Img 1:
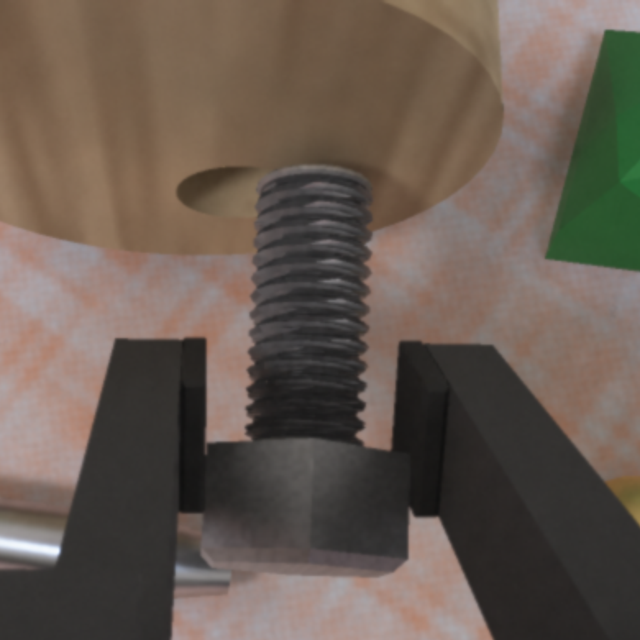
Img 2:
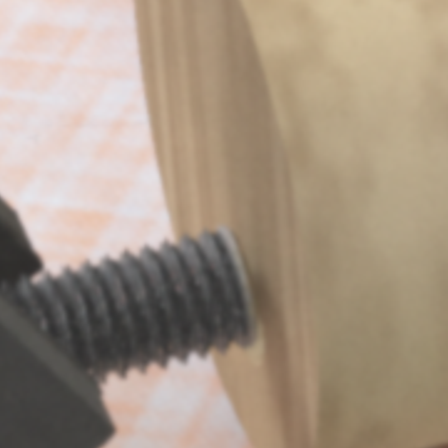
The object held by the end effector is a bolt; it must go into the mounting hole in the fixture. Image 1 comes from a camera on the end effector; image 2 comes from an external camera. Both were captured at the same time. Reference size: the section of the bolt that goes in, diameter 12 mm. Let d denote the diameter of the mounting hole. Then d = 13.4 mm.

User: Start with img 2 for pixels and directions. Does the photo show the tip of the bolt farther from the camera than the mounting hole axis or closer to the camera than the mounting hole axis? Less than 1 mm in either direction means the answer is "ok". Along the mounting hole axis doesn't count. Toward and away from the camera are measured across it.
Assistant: closer

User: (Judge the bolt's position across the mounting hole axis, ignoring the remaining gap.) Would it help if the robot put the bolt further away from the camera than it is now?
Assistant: Yes

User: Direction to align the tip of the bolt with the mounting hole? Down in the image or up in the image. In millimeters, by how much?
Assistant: 1.0 mm down

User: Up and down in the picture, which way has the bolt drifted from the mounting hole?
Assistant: Up

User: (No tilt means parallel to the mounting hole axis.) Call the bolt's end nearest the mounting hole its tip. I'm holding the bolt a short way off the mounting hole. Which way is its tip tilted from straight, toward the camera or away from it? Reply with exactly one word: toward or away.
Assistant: toward

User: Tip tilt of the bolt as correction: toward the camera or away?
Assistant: As correction, the tip should be tilted 4° away from the camera.
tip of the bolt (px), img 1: (314, 184)
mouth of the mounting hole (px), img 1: (238, 193)
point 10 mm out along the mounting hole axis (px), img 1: (237, 281)
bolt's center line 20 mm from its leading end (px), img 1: (306, 378)
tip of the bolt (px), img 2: (240, 284)
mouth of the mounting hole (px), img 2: (241, 296)
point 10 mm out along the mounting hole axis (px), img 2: (141, 320)
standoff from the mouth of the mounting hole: 1.9 mm
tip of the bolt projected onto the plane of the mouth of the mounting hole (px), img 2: (260, 280)
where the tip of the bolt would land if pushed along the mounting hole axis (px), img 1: (314, 167)
